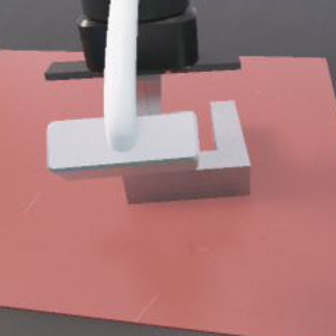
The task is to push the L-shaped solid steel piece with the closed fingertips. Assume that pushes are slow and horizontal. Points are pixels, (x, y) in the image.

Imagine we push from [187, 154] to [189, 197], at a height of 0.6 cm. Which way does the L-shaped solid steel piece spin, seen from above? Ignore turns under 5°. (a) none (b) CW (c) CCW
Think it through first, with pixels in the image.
In the image, it goes mostly down.
The center of mass is at [207, 156]. Projected to the push's height, it's at [207, 164].
The push's line passes left of the center of mass.
Pushing down, left of the center of mass, turns it counterclockwise.
Answer: c
